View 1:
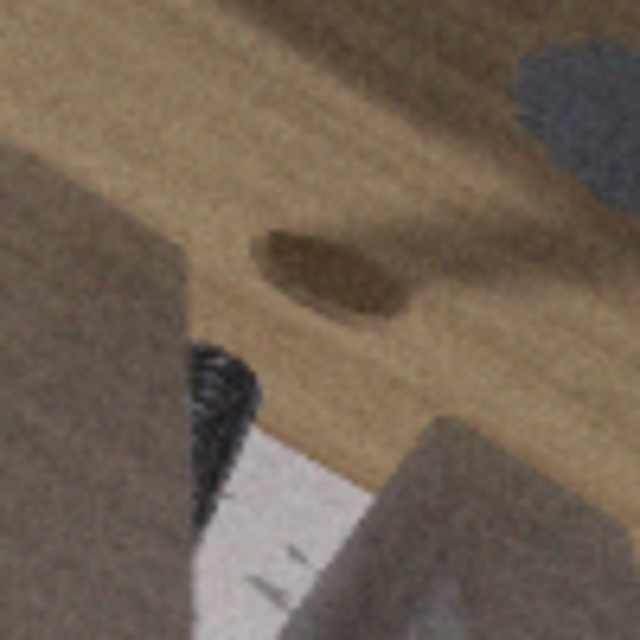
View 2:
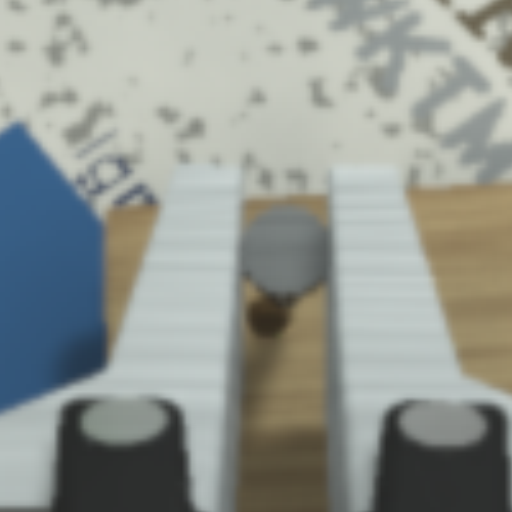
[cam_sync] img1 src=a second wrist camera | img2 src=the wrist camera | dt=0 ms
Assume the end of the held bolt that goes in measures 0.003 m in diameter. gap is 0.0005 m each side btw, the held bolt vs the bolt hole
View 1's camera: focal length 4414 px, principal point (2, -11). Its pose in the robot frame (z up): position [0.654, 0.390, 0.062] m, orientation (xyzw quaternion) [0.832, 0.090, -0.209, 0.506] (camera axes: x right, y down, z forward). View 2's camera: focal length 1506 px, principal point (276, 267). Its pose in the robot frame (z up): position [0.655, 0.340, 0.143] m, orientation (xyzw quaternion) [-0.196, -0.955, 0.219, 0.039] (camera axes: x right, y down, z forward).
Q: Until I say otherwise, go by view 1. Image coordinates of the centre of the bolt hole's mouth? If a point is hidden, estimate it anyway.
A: (333, 283)
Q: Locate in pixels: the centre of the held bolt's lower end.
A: (209, 374)
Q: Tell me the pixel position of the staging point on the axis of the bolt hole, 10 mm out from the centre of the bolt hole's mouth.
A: (163, 628)
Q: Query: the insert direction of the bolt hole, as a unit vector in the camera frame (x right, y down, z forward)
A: [0.44, -0.80, 0.40]
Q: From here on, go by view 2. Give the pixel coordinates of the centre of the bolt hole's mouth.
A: (267, 316)
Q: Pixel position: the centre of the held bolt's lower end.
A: (285, 292)
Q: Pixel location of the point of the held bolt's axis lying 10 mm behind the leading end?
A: (286, 267)
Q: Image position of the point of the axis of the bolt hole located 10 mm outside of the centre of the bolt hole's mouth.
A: (265, 267)
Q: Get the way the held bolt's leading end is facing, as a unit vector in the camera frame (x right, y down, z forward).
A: [0.00, 0.21, 0.98]
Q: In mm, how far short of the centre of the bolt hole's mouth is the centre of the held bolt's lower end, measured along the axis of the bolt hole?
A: 3.5 mm
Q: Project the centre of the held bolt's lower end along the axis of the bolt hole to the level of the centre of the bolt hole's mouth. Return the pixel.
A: (285, 308)
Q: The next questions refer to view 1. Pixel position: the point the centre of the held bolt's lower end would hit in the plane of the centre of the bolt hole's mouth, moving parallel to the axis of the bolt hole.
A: (268, 257)
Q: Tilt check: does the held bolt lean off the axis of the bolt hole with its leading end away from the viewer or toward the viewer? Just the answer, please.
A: Away
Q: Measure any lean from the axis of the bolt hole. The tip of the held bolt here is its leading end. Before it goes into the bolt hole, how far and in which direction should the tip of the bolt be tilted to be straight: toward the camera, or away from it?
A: 13° toward the camera
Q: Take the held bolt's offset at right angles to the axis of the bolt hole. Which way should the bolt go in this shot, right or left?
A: It should go right.
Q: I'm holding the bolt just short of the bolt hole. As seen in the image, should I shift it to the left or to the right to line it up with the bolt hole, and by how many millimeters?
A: To the right, 1.7 mm
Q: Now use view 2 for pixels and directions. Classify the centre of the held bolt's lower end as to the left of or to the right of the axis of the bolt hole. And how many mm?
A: Right, 1.6 mm
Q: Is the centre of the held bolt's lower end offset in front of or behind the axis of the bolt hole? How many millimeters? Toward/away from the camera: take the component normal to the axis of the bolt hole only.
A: Behind, 0.7 mm
